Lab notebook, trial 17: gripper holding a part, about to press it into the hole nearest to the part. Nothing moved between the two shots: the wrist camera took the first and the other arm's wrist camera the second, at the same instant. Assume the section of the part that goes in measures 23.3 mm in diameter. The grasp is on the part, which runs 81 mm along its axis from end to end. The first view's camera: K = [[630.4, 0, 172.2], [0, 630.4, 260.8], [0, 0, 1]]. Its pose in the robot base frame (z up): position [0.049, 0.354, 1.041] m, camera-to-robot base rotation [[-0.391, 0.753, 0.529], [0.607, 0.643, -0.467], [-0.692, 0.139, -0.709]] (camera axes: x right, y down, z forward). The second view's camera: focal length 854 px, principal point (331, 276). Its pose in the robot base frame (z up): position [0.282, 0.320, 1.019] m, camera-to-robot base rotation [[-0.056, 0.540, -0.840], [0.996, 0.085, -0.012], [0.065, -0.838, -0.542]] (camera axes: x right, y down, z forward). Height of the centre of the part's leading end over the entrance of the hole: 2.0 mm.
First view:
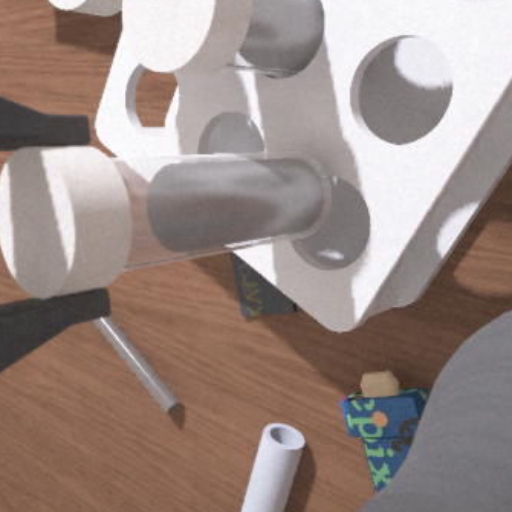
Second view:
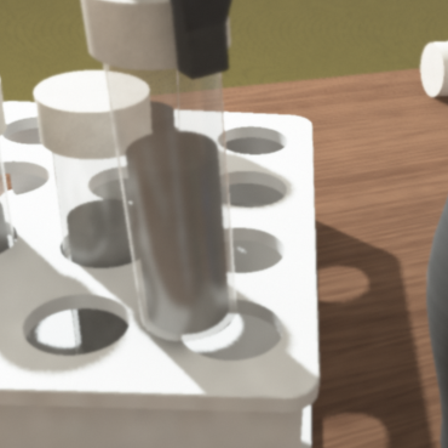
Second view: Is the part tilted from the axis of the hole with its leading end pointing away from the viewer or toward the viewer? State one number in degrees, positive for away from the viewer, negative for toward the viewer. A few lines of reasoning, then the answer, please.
If it were straight, the part would be seen about 54° from end-on
It's seen about 53° from end-on
Its rear end leans 54 - 53 = 1° toward the viewer, so its leading end points away from the viewer
Answer: 1
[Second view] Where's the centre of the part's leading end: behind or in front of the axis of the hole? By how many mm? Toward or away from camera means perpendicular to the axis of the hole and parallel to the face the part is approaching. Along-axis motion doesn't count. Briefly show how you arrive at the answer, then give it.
The second view: leading end at (189, 314), hole at (231, 328)
The first view: leading end at (296, 195), hole at (326, 223)
Let g be the gap along the axis, d the offset away from the second view's camera, and s the offset to the right in the second view
s ≈ -10.3 mm
In the second view it looks 3.5 mm out along the axis: 0.8 g + 0.6 d + 0.02 s = 3.5
In the first view it looks 6.3 mm out along the axis: 0.51 g - 0.52 d - 0.69 s = 6.3
Solving: g = 2.0 mm, d = 3.5 mm
Answer: behind, 3.5 mm
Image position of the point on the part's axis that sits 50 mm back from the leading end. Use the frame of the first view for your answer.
(156, 210)
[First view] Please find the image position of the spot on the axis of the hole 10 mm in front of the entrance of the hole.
(305, 227)
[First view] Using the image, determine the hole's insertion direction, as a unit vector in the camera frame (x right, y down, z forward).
[0.69, -0.14, 0.71]
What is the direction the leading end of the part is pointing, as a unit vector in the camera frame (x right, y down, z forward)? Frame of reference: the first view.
[0.74, -0.14, 0.66]
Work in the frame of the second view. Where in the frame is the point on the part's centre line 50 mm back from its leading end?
(169, 127)
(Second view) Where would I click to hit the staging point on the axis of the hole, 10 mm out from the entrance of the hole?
(231, 294)
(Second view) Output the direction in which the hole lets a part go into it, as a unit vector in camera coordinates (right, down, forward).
[-0.06, 0.84, 0.54]
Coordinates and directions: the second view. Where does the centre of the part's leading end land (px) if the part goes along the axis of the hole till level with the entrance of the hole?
(189, 320)
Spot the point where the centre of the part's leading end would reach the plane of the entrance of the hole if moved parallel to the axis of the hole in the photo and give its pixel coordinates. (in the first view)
(300, 194)
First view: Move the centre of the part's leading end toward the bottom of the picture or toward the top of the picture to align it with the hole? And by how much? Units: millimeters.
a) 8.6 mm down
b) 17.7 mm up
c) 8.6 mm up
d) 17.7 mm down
a
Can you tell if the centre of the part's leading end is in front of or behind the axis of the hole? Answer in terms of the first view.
behind
